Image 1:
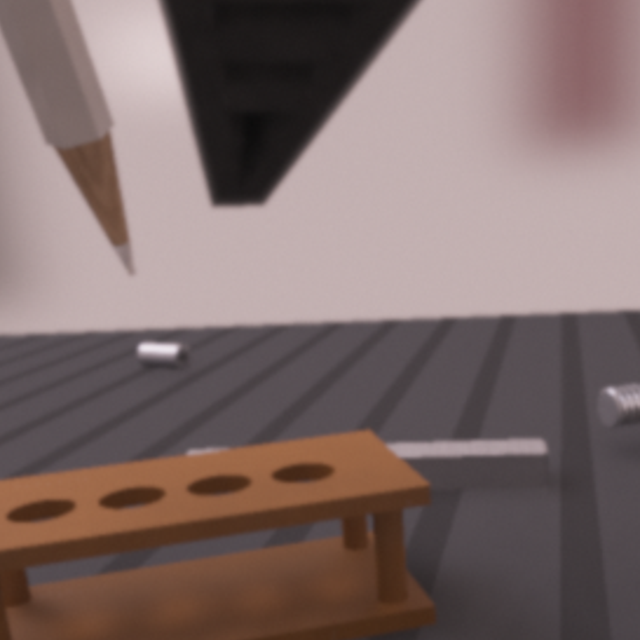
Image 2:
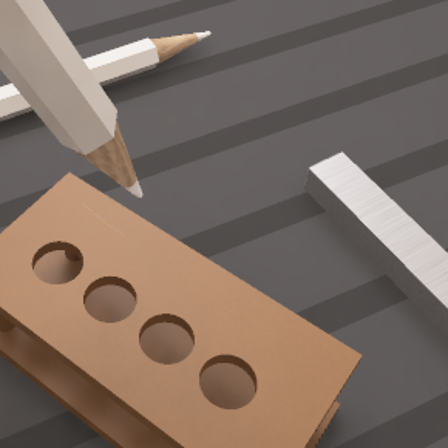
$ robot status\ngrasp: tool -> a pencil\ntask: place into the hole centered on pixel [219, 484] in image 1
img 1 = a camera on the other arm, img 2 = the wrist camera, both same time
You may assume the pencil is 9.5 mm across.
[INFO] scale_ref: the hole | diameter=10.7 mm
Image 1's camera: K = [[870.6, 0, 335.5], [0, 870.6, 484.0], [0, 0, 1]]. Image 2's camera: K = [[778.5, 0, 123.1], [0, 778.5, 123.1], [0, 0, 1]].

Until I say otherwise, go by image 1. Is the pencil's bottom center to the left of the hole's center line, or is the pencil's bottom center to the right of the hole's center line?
Left

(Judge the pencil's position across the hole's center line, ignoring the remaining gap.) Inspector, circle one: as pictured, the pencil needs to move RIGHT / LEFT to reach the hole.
Right

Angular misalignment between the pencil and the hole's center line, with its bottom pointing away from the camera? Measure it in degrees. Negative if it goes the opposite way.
21

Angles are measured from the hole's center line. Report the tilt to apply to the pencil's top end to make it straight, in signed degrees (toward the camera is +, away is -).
-21°
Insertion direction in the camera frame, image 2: [0.00, 0.70, 0.71]
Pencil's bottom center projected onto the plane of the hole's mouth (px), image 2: (137, 305)

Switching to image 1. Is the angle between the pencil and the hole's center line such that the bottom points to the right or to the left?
Right
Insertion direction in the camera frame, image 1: [0.07, 0.94, 0.32]
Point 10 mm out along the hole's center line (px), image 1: (212, 425)
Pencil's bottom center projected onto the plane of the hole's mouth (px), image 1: (164, 488)
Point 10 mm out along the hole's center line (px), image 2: (168, 310)
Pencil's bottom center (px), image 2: (139, 195)
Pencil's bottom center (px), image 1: (132, 273)
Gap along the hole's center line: 0.0342 m
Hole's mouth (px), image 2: (166, 338)
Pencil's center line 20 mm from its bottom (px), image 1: (83, 141)
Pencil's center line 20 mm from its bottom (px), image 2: (92, 130)

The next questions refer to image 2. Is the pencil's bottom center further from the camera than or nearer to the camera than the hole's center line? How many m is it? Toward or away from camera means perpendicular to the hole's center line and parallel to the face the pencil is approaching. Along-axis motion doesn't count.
0.0067 m further

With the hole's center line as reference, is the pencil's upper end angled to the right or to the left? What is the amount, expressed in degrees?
21° left
